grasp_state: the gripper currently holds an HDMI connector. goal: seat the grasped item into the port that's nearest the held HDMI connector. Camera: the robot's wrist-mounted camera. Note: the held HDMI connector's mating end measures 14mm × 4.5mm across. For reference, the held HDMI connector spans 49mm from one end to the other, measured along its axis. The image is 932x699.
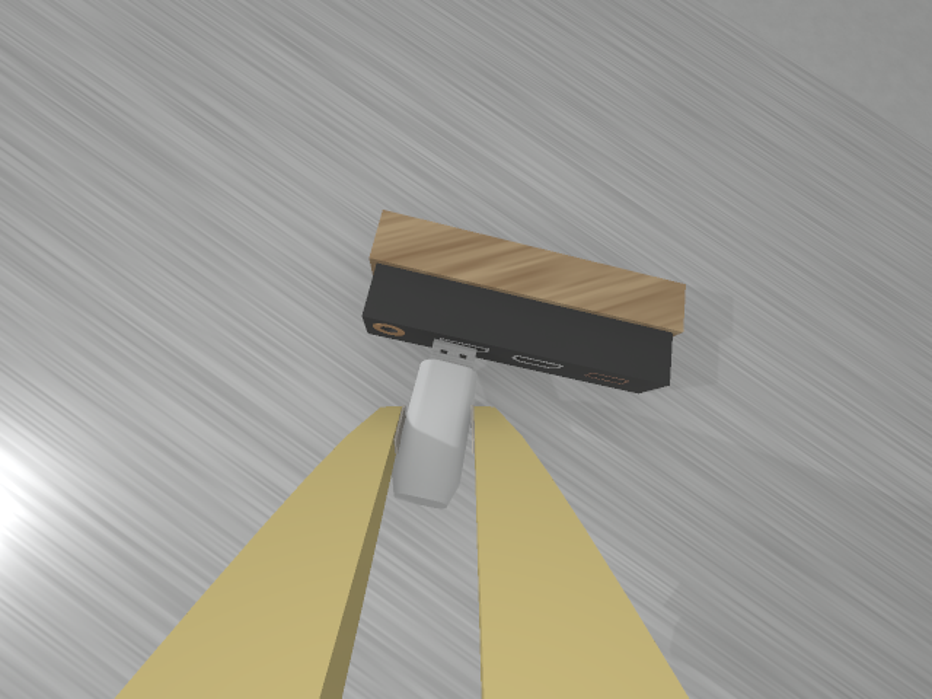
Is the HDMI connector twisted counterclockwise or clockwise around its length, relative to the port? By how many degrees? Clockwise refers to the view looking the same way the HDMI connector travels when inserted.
0°

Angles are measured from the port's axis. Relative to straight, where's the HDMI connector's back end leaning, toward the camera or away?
It's leaning toward the camera.

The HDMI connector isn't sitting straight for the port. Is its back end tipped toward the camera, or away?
Toward

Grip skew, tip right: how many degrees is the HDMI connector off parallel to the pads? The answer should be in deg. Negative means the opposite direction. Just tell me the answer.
9

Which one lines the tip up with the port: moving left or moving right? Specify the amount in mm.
Right, 3 mm

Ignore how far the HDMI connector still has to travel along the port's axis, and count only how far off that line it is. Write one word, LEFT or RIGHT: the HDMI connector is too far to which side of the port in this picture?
LEFT
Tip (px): [454, 347]
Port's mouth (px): [463, 346]
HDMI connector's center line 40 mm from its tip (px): [428, 465]
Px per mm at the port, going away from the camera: 0.8
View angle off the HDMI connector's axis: 55°
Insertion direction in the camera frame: [0.19, -0.95, 0.27]

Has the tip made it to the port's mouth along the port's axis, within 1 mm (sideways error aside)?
Yes
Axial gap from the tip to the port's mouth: 1 mm
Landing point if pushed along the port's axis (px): [455, 344]
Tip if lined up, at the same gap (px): [463, 349]
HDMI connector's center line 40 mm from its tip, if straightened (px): [428, 473]
